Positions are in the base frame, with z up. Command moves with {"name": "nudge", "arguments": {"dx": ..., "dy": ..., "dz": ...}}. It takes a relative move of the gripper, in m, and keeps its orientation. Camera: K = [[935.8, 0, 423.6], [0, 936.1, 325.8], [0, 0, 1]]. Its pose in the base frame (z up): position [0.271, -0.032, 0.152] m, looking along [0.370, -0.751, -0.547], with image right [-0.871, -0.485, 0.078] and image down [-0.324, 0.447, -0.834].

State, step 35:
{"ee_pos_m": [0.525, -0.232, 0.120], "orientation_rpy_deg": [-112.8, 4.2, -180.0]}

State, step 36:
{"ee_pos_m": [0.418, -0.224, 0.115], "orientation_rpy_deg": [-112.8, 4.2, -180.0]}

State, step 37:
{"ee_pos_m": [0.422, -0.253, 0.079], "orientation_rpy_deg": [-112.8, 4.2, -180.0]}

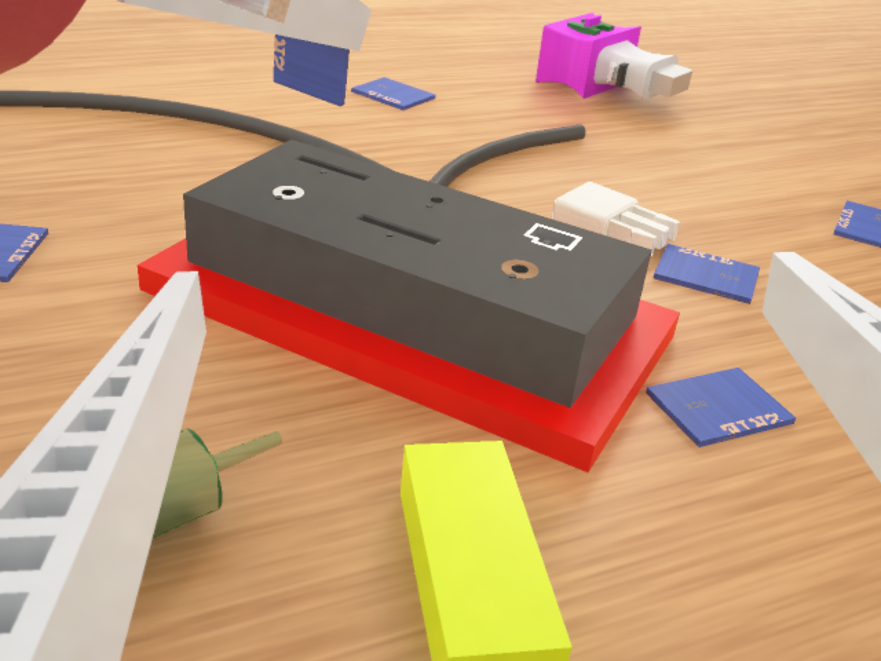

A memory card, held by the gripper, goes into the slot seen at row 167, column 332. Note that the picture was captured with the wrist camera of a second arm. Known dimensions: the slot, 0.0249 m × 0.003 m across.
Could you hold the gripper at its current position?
{"name": "nudge", "arguments": {"dx": 0.000, "dy": 0.000, "dz": 0.000}}
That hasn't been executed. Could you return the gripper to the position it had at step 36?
{"name": "nudge", "arguments": {"dx": -0.004, "dy": 0.029, "dz": 0.036}}
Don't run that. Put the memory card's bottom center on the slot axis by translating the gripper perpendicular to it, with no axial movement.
{"name": "nudge", "arguments": {"dx": -0.004, "dy": -0.008, "dz": 0.000}}
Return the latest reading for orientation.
[-112.8, 4.2, -180.0]
